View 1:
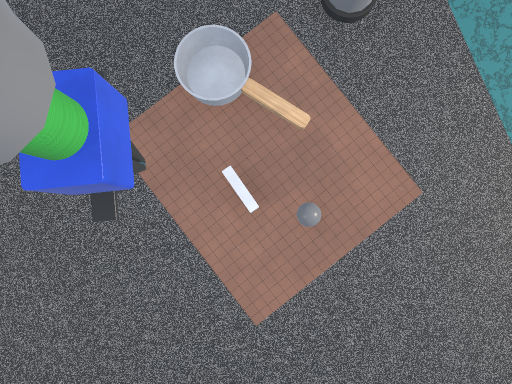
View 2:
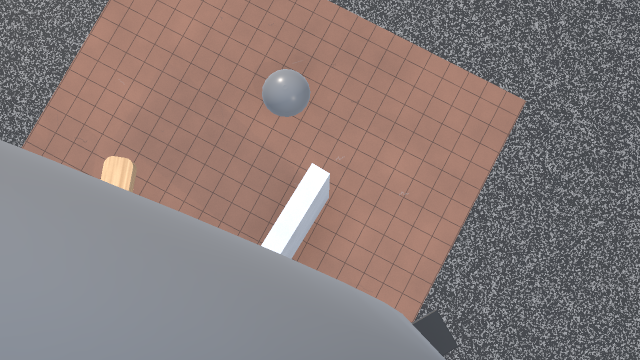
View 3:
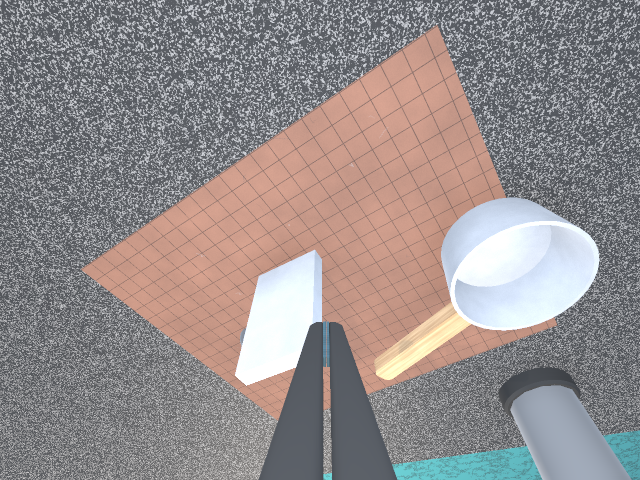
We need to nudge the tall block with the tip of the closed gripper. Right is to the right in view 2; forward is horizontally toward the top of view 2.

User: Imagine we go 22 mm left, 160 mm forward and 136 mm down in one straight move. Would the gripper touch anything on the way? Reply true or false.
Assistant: true
